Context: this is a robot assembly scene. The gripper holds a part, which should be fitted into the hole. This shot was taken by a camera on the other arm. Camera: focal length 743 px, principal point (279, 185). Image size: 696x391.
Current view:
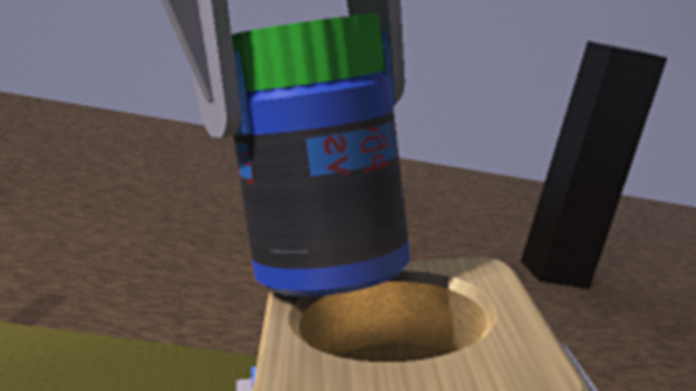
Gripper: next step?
Swing the part's tail end 3 degrees right and 6 degrees to the near side, pivoting on its leading end. Move the part 12 mm right and 17 mm to the near side. Then slide it straight in.
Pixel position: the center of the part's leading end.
(333, 272)
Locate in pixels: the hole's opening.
(390, 310)
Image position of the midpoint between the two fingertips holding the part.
(308, 119)
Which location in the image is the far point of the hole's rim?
(384, 274)
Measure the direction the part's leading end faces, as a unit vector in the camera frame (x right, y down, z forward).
[0.14, 0.98, 0.17]
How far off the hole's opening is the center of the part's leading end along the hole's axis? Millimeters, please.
2 mm
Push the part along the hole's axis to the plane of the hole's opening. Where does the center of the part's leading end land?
(333, 280)
